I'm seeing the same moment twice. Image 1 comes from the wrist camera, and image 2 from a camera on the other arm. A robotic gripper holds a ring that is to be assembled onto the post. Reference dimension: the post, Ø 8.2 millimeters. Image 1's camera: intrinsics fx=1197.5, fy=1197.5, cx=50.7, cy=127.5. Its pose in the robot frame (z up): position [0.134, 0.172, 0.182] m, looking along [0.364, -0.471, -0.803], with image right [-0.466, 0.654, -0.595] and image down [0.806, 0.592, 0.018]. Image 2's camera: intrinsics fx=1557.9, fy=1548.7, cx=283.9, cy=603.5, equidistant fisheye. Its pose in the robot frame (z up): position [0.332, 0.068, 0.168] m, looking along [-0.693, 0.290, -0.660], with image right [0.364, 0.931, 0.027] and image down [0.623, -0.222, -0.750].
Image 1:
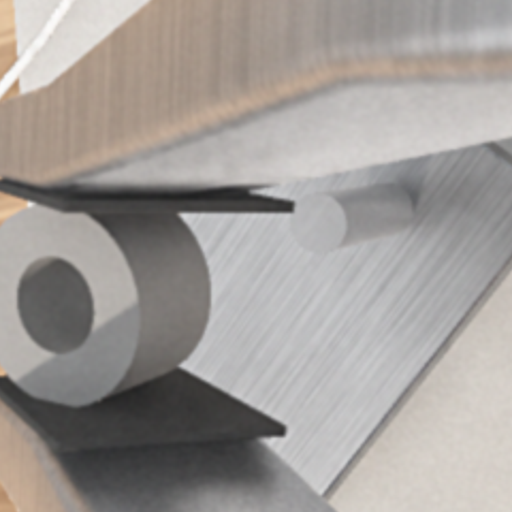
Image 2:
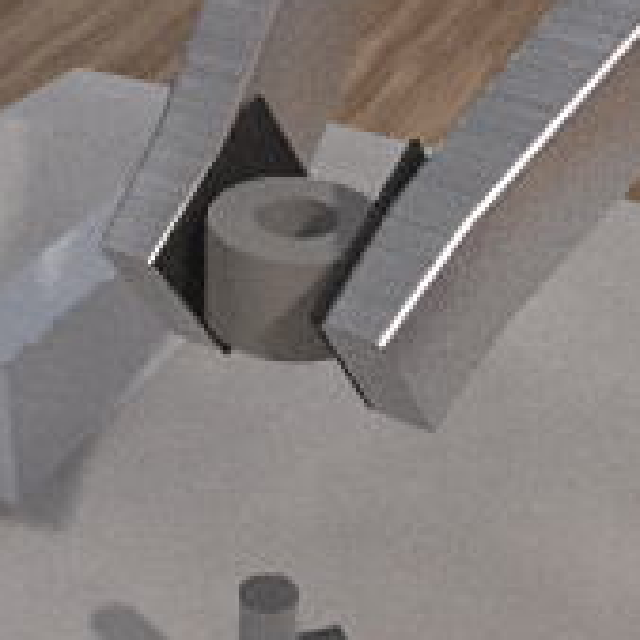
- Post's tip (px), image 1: (317, 223)
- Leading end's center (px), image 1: (131, 283)
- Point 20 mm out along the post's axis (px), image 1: (248, 236)
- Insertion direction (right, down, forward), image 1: [0.60, -0.02, 0.80]
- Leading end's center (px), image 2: (291, 316)
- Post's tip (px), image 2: (268, 592)
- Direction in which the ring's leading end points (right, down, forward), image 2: [-0.04, 0.72, 0.69]
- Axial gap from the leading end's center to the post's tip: 44.4 mm
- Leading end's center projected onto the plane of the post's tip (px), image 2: (281, 605)
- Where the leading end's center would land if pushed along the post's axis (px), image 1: (310, 243)
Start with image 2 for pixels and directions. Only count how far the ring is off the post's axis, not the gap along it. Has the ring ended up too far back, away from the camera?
No
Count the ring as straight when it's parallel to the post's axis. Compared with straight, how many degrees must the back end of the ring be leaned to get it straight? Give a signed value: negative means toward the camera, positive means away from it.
+2°
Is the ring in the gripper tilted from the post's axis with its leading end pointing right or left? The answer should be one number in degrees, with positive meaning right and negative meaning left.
-1
